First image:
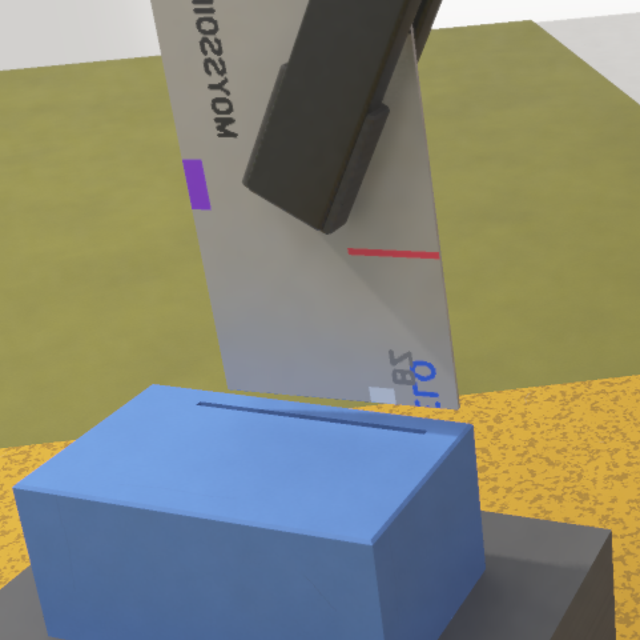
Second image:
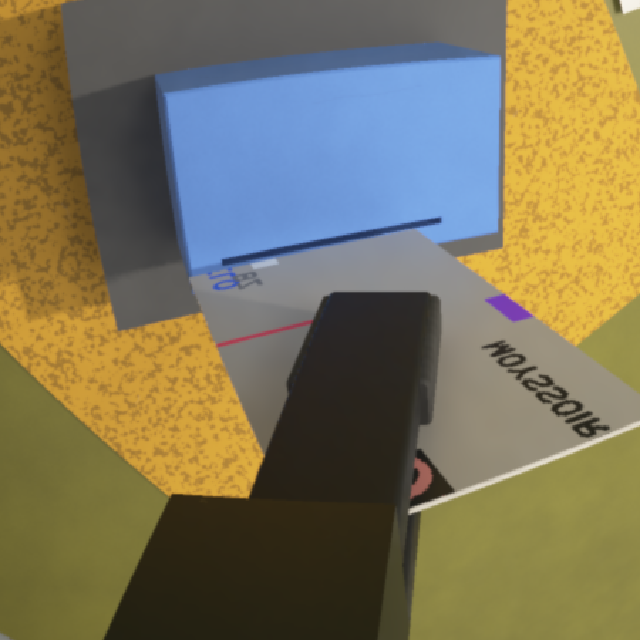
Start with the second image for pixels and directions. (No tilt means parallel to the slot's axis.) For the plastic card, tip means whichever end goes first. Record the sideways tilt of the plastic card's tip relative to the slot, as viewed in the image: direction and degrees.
Left, 2°
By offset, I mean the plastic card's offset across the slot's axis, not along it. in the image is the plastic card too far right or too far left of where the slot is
too far left
